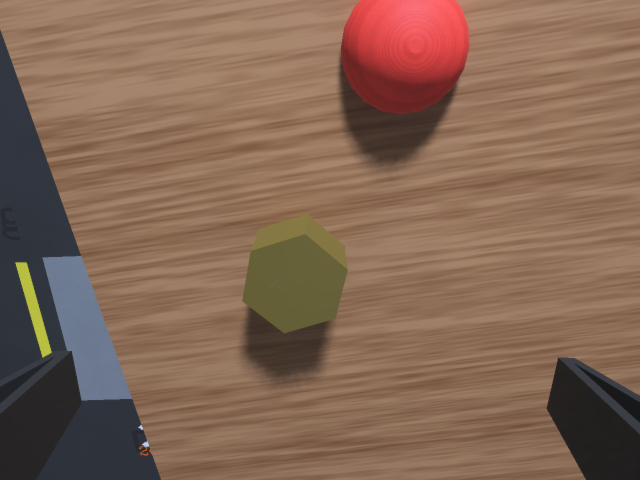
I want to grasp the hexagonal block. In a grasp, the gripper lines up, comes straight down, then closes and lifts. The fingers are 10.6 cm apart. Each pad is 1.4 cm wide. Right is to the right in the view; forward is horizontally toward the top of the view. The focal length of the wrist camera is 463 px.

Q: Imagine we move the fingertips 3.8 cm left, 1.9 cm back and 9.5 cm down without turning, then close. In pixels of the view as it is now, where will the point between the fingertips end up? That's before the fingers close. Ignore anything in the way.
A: (229, 278)

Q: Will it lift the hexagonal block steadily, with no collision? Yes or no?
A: Yes
